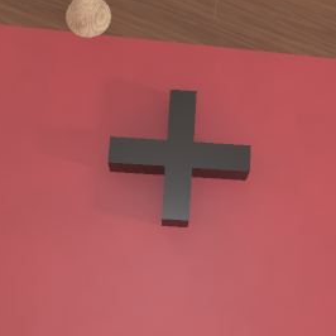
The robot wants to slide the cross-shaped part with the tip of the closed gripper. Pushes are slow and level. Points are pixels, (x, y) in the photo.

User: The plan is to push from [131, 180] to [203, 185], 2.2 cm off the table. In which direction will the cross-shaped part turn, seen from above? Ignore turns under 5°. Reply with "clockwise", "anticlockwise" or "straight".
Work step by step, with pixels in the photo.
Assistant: In the photo, it goes mostly right.
The center of mass is at [179, 158].
The push's line passes below the center of mass.
Pushing right, below the center of mass, turns it counterclockwise.
Answer: anticlockwise
